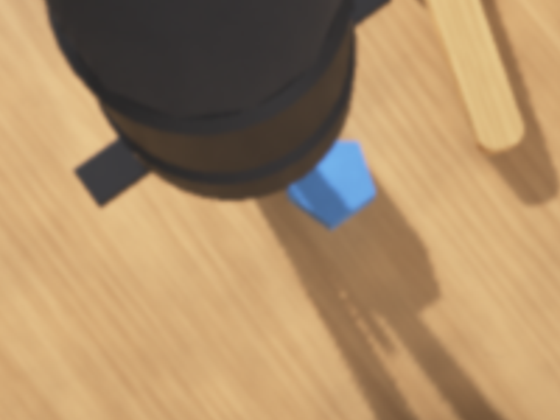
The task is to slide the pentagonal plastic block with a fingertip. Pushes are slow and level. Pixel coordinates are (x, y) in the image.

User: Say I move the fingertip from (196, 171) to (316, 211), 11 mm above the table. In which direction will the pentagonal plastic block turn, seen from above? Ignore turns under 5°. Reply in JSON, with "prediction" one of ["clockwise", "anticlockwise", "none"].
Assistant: {"prediction": "anticlockwise"}
